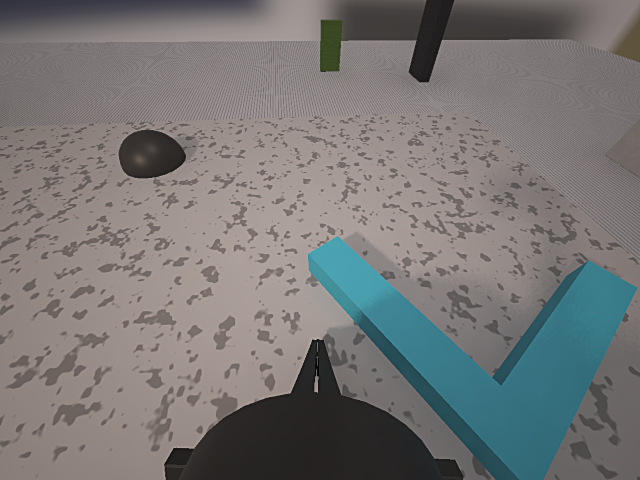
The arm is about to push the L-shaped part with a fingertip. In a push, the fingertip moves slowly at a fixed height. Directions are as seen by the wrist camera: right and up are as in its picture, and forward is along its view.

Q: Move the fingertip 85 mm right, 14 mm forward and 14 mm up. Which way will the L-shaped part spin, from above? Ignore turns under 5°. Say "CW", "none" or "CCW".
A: CW

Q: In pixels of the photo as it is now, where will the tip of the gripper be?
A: [446, 318]

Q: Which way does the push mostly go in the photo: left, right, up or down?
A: right
